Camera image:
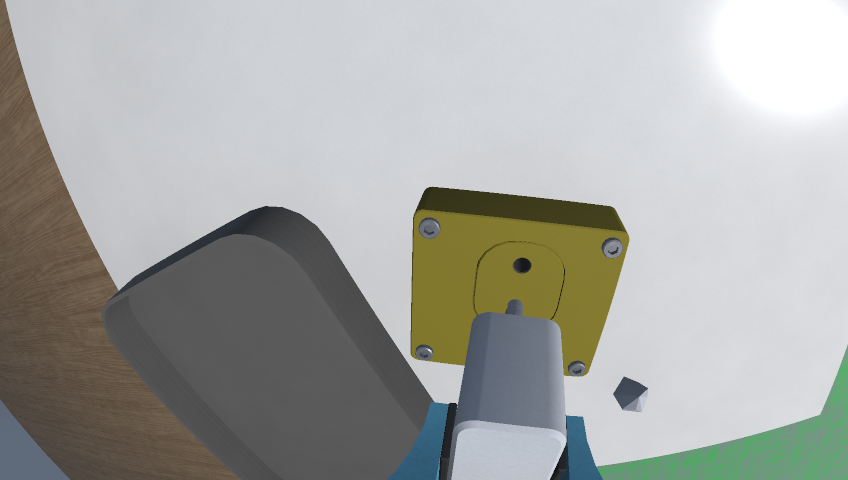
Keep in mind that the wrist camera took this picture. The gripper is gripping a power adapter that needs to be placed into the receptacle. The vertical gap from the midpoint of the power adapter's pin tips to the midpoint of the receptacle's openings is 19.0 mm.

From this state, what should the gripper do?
Shift the power adapter 2.4 mm to the right and 1.1 mm toward the viewer. Then slide it straight in.
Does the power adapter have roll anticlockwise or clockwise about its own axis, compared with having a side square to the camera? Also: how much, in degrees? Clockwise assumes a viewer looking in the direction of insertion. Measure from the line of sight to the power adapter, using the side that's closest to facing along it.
clockwise, 5.7°
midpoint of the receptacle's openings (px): (517, 290)
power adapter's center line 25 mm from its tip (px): (506, 392)
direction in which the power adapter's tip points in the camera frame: [0.18, -0.50, 0.85]
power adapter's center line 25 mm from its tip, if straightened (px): (509, 390)
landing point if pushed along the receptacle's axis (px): (510, 293)
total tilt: 2.1°
